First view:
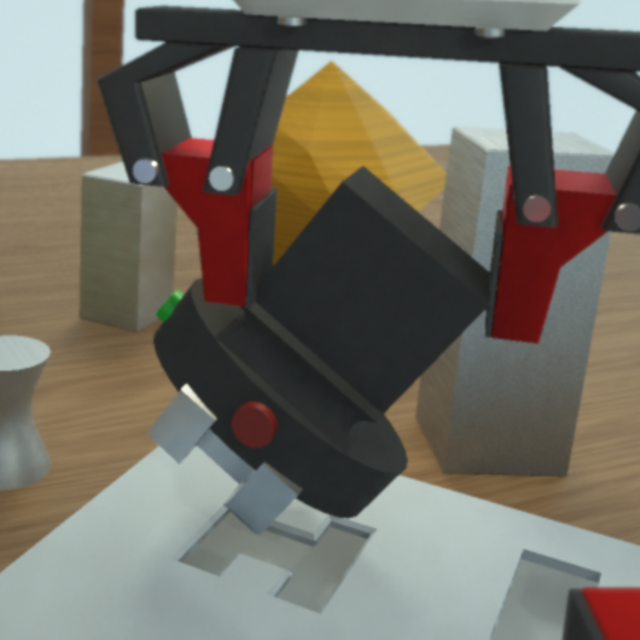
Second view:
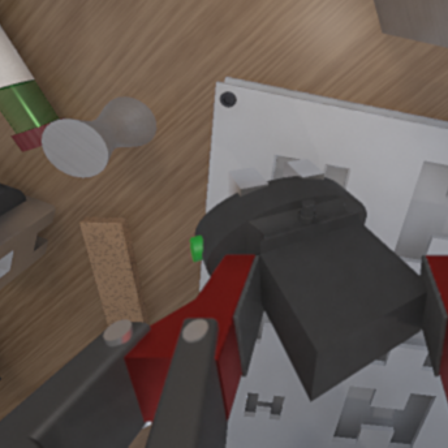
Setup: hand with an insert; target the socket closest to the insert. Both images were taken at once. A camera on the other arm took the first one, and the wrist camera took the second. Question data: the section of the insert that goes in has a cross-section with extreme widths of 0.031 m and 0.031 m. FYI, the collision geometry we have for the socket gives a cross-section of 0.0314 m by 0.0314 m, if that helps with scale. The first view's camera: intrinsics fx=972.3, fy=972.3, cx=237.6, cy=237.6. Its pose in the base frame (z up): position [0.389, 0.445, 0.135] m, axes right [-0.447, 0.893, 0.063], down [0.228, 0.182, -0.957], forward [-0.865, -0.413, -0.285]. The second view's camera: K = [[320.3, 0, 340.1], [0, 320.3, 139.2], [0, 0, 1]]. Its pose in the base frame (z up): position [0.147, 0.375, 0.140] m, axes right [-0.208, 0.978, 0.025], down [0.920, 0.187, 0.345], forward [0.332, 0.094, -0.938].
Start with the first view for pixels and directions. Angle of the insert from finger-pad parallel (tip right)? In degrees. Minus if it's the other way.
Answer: -34
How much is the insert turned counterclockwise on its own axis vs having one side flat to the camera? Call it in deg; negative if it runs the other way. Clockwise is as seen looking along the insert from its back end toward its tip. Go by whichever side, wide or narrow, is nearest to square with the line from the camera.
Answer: 1
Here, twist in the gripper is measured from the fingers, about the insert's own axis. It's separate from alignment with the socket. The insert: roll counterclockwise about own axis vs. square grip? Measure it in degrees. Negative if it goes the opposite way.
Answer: -8
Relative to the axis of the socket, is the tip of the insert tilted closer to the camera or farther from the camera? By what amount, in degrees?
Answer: farther, 12°
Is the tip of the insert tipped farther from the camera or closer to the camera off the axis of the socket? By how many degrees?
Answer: farther, 12°
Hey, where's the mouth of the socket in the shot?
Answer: [277, 543]
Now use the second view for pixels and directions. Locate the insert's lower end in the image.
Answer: [267, 198]
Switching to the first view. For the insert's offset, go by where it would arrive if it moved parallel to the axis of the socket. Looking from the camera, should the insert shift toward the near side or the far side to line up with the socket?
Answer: Near side
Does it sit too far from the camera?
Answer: Yes.
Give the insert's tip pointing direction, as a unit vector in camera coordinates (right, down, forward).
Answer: [-0.55, 0.71, 0.43]
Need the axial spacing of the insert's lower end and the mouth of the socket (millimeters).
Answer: 15.1 mm
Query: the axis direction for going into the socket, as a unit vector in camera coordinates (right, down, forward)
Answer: [-0.06, 0.96, 0.28]
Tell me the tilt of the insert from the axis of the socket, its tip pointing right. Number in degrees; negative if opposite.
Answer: -31
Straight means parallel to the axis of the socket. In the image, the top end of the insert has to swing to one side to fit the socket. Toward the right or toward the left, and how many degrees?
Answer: Toward the left, 31°
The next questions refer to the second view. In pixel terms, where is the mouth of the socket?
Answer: [306, 195]
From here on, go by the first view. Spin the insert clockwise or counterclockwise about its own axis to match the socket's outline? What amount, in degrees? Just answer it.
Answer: clockwise, 5°
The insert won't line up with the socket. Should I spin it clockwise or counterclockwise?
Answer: Spin it 5° clockwise.
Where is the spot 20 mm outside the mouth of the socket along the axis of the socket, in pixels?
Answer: [284, 459]
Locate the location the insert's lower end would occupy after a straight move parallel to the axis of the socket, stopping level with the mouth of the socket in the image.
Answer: [224, 512]
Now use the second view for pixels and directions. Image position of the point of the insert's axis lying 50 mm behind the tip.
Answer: [337, 288]
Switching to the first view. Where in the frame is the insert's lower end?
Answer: [228, 452]
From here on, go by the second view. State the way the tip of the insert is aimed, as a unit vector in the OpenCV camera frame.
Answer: [-0.56, -0.36, 0.75]
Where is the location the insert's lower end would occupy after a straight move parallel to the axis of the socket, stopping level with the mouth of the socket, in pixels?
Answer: [274, 180]
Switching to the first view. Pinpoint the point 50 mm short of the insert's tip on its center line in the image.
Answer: [367, 294]
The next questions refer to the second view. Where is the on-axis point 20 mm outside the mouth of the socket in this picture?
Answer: [302, 221]
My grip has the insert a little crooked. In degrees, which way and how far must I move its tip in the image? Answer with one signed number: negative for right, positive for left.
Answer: -33°
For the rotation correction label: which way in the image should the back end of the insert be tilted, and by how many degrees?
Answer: Left, 33°
